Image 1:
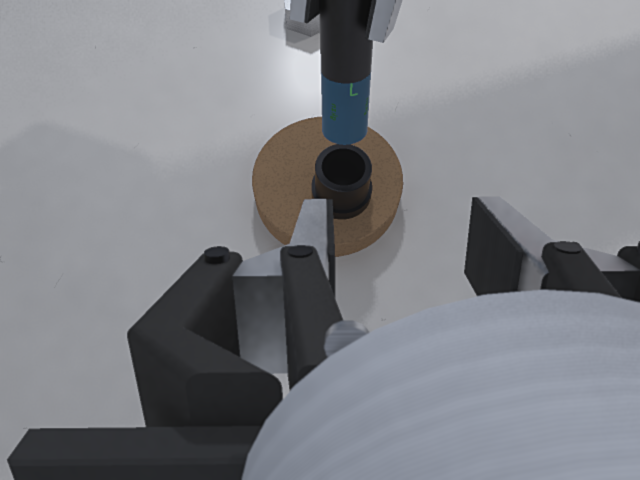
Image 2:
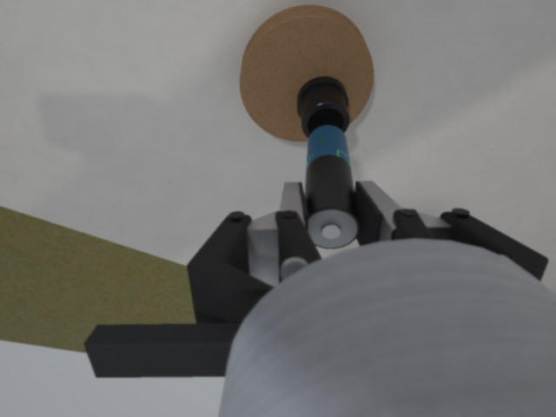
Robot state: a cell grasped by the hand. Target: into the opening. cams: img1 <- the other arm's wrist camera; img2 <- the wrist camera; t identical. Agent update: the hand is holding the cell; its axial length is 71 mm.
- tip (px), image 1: (344, 130)
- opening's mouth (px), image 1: (343, 166)
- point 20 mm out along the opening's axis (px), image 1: (345, 142)
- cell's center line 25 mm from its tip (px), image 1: (345, 83)
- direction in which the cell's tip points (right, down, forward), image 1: [0.02, 0.62, 0.78]
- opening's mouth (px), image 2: (325, 124)
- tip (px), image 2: (326, 143)
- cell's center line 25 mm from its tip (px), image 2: (328, 166)
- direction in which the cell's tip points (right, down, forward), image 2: [0.10, -0.62, 0.78]
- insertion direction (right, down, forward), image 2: [0.00, -0.77, 0.63]
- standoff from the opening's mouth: 23.1 mm
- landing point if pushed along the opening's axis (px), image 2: (322, 118)
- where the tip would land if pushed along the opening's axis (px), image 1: (342, 158)
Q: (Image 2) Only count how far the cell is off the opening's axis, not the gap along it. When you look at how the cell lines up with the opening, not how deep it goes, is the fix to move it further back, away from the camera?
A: Yes
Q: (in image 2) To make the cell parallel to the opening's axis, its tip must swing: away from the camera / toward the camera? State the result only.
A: toward
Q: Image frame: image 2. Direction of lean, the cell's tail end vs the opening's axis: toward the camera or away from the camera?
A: toward
